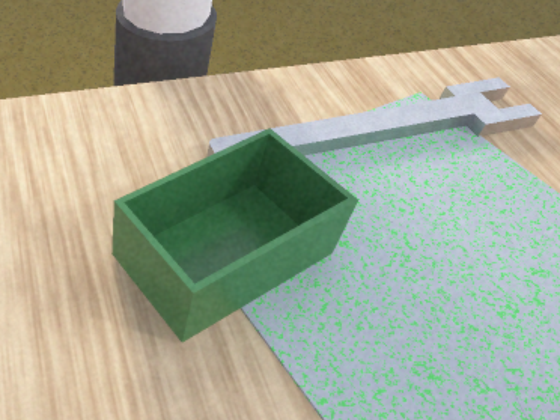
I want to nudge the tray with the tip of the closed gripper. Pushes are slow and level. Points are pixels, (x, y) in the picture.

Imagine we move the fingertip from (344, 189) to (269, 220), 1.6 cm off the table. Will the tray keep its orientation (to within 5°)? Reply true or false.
true
